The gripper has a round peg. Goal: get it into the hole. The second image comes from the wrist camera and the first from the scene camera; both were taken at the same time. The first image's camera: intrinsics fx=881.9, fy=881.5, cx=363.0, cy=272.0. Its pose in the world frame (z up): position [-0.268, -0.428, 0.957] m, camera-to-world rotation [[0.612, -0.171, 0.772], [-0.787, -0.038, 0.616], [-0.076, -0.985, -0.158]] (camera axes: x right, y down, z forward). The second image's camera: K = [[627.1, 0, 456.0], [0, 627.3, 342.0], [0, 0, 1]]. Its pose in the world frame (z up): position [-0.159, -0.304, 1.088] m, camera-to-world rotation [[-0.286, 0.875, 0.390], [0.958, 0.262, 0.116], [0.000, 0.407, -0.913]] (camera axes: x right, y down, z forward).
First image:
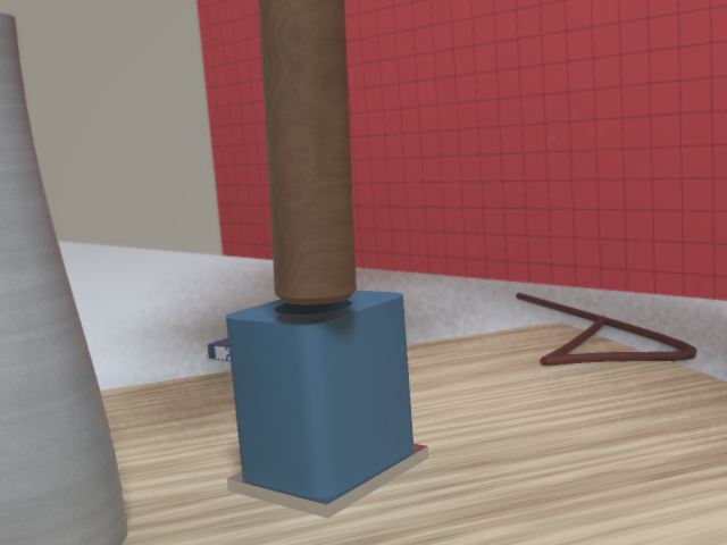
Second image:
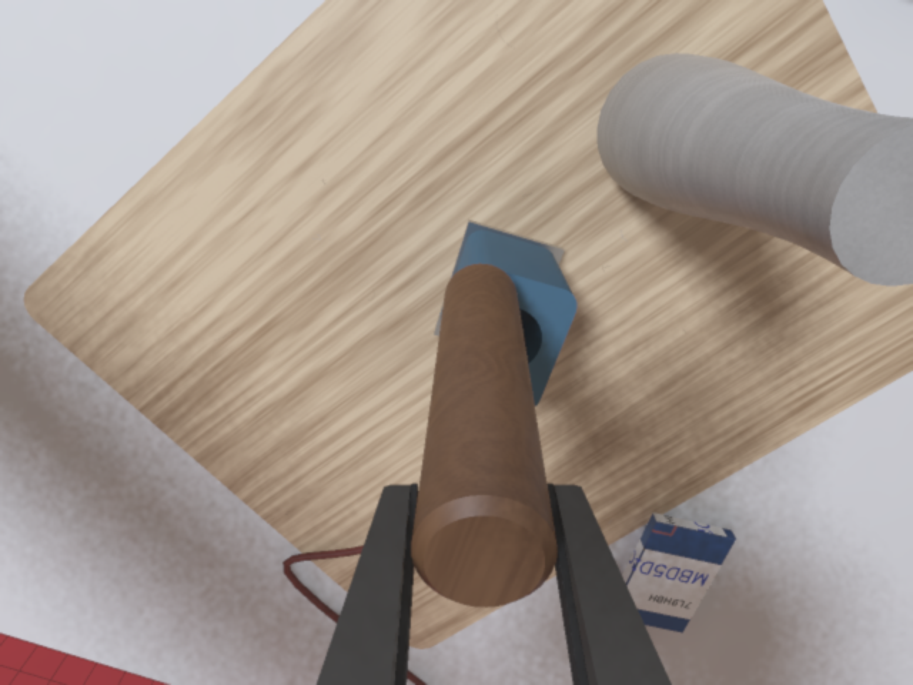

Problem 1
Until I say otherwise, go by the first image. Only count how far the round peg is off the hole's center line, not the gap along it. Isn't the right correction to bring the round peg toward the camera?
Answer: No
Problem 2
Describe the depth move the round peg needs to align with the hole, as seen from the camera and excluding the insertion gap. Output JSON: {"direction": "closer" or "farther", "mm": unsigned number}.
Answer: {"direction": "farther", "mm": 18}
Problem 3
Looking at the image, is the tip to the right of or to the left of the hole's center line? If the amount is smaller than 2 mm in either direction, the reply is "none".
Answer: none
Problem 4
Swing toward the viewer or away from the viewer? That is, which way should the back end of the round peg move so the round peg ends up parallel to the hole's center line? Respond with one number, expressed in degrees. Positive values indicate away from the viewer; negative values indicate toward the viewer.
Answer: 0
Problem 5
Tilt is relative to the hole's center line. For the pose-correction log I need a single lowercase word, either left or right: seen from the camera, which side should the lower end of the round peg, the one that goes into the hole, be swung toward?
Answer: right
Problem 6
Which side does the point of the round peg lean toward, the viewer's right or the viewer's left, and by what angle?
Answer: The viewer's left, 2°
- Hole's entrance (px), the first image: (313, 306)
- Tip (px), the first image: (316, 298)
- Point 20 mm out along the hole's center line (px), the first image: (306, 234)
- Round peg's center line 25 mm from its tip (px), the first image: (311, 200)
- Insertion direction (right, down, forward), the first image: [0.08, 0.98, 0.16]
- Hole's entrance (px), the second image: (507, 339)
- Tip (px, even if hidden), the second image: (480, 295)
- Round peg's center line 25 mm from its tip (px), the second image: (481, 331)
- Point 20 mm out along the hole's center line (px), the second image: (512, 368)
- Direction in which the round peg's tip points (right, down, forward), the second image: [0.03, -0.43, 0.90]
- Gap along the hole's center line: 5 mm
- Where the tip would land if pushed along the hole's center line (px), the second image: (480, 289)
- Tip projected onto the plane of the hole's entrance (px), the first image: (317, 319)
